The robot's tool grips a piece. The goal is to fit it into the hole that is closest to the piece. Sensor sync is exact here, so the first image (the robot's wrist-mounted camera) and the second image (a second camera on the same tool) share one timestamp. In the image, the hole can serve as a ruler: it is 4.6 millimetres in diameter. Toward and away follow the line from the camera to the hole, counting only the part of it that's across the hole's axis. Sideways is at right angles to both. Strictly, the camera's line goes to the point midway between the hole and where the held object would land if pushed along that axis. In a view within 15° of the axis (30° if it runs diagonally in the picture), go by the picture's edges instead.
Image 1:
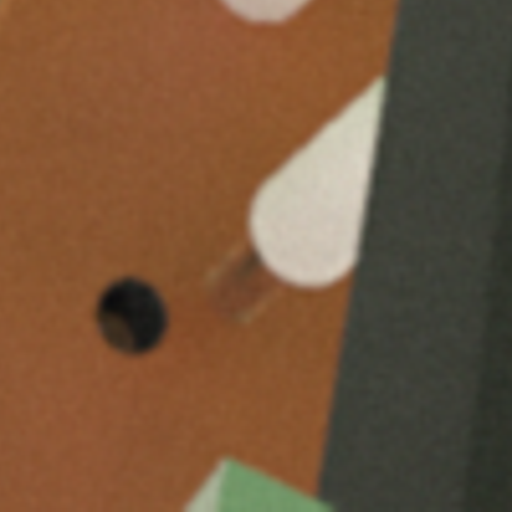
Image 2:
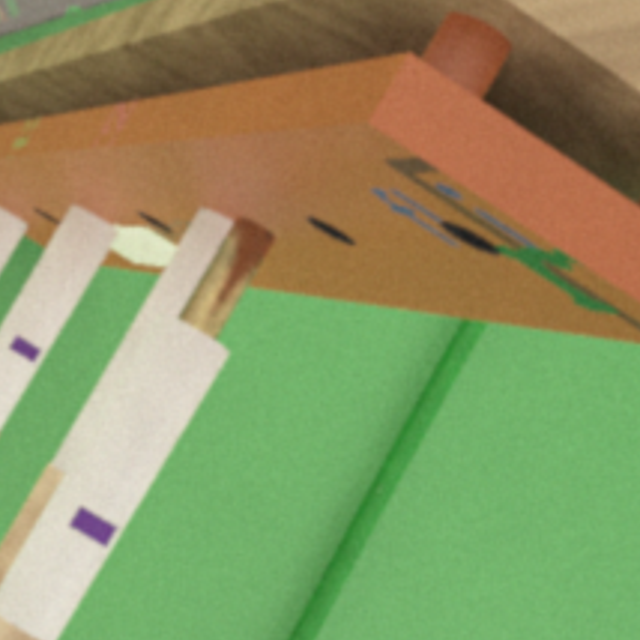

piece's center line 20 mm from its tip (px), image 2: [143, 419]
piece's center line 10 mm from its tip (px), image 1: [298, 233]
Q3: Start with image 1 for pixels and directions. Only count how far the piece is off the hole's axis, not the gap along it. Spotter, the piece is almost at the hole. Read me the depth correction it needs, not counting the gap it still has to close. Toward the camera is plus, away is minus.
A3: +4.9 mm
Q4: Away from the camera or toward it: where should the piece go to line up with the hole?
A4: Toward it
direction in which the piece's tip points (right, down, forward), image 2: [0.51, -0.86, 0.00]
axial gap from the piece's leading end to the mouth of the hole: 2.7 mm
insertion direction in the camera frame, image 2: [0.51, -0.86, 0.00]
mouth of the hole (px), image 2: [330, 231]
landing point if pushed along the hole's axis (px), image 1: [216, 307]
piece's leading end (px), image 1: [233, 292]
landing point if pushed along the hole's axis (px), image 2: [272, 201]
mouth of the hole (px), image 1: [132, 316]
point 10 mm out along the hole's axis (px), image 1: [194, 257]
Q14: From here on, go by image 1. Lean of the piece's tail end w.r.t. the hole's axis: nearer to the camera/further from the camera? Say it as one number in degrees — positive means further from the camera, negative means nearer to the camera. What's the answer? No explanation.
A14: 0.0
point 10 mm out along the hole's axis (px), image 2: [273, 328]
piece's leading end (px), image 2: [257, 227]
